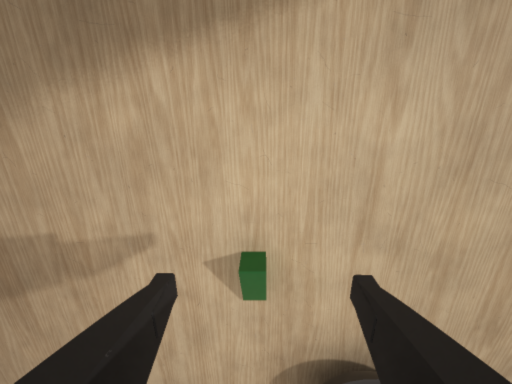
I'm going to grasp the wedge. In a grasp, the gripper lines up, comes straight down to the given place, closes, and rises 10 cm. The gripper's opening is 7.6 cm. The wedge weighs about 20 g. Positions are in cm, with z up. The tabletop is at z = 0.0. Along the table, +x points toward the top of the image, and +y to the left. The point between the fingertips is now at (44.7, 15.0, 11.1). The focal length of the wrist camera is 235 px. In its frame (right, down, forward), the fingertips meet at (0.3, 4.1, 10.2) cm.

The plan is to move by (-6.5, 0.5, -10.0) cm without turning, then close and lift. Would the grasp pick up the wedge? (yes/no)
yes

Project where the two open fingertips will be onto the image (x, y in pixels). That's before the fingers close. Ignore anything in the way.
(216, 266) and (297, 267)
